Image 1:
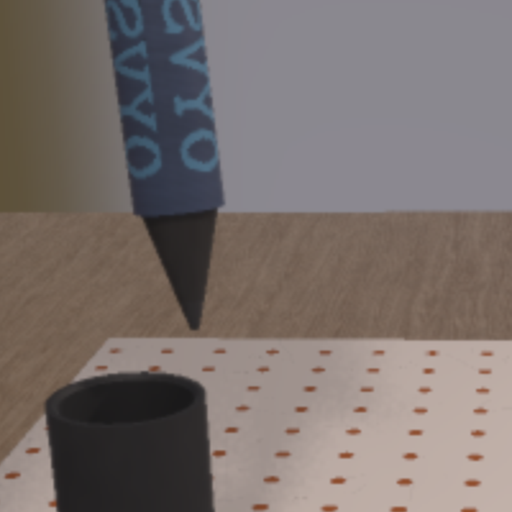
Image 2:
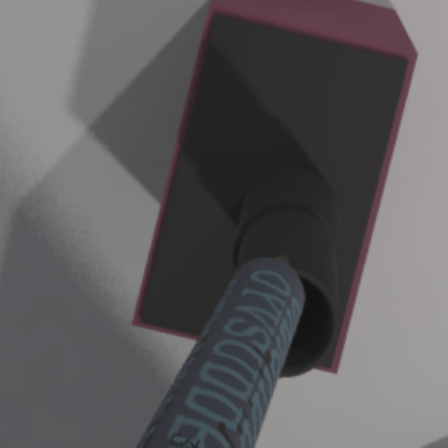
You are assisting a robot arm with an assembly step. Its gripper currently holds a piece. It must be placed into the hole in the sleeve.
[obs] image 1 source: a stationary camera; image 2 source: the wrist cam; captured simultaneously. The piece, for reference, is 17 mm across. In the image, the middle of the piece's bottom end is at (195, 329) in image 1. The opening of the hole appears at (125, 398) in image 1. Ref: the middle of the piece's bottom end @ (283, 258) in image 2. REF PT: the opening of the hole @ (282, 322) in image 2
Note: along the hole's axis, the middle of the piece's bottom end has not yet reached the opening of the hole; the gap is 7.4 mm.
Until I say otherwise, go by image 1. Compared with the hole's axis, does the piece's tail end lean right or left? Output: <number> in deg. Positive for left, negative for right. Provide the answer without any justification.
3
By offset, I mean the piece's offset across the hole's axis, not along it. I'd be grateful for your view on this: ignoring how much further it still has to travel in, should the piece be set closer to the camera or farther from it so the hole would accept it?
closer
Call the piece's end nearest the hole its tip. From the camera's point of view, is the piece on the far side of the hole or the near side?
The far side
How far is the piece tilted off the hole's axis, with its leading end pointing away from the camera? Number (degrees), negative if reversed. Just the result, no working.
-8
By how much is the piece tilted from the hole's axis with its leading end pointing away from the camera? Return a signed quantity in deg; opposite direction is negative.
-8
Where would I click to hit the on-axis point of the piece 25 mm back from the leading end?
(177, 197)
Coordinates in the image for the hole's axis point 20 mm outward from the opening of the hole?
(115, 291)
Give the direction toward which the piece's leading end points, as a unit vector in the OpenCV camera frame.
[0.10, 0.96, 0.26]
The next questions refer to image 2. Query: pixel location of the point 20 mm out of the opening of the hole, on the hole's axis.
(279, 366)
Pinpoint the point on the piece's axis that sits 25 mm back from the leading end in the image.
(264, 300)
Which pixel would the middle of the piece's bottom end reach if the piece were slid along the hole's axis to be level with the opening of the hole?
(284, 245)
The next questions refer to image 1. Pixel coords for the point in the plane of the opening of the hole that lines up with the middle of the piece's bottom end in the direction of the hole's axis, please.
(198, 366)
